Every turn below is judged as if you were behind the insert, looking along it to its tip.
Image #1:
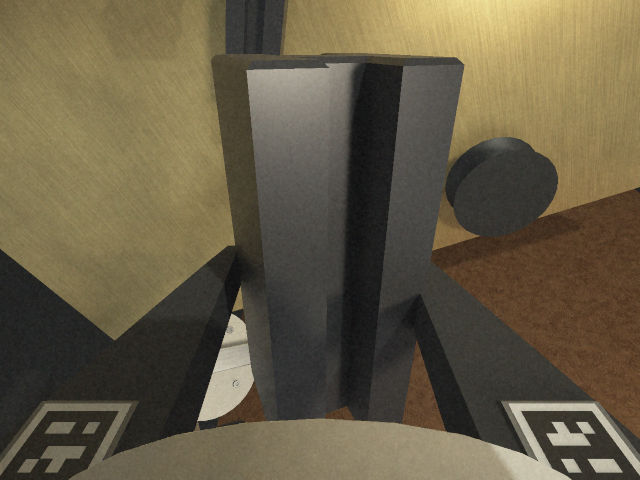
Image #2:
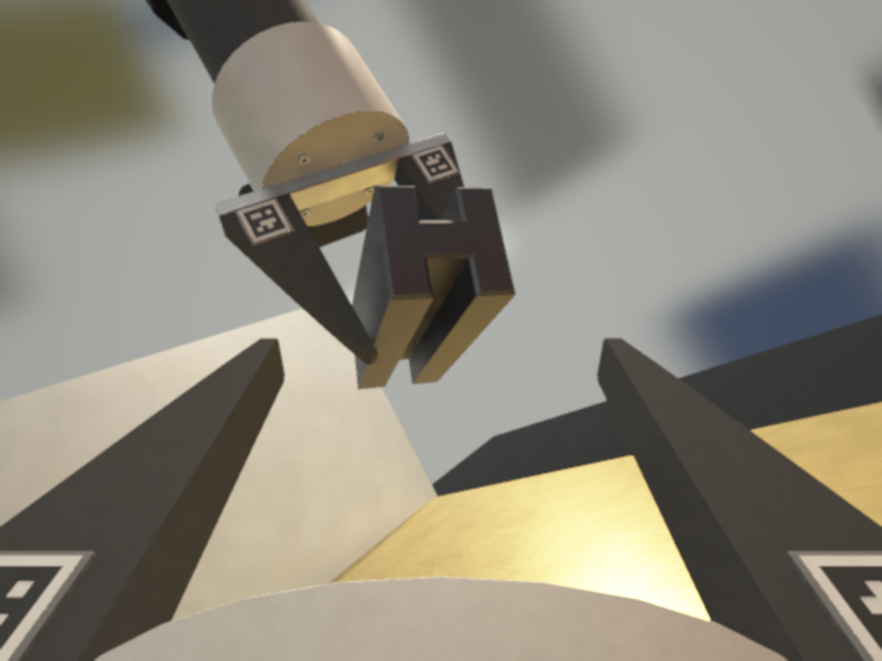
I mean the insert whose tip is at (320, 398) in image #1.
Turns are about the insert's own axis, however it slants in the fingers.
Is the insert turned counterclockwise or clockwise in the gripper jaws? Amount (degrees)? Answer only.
22.2 degrees counterclockwise
